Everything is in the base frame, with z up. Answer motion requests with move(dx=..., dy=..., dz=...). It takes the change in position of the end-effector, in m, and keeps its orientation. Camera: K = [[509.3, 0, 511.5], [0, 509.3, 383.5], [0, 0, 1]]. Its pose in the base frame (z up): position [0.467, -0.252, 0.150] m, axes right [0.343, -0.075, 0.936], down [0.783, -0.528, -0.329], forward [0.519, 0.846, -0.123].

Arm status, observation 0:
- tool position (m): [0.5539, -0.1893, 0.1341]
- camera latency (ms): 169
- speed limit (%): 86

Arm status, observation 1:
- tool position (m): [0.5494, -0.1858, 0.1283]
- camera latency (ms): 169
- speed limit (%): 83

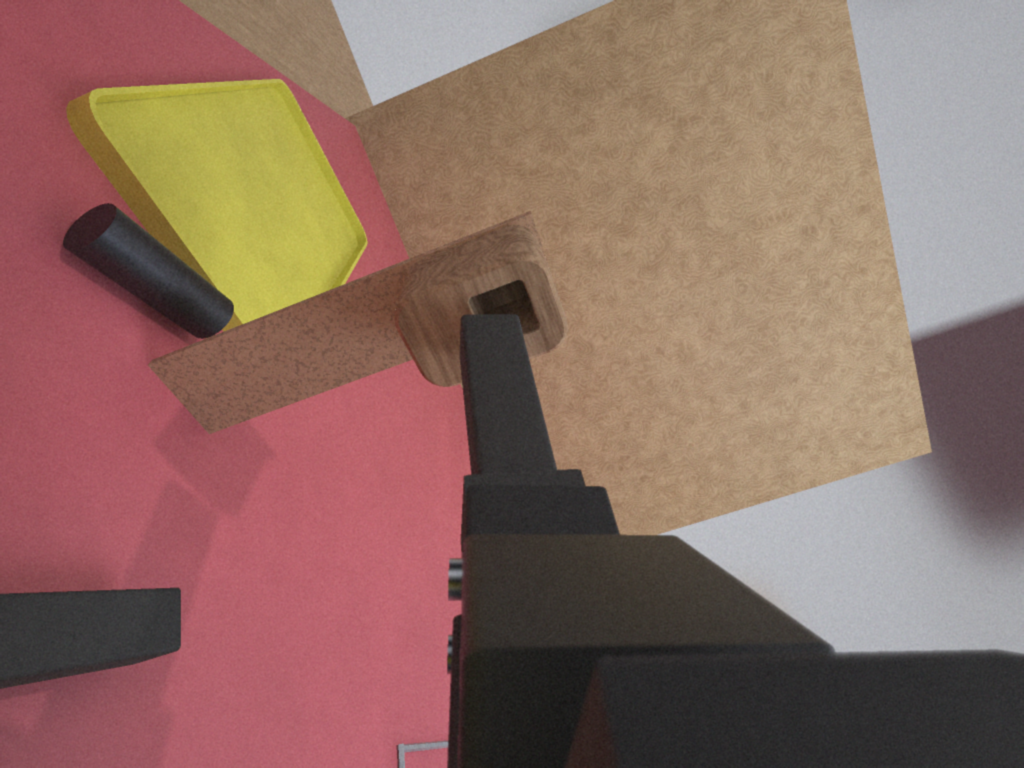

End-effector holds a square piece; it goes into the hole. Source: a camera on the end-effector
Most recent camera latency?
169 ms
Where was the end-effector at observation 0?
[0.5539, -0.1893, 0.1341]
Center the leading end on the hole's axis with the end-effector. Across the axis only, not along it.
move(dx=-0.0036, dy=0.0000, dz=0.0069)
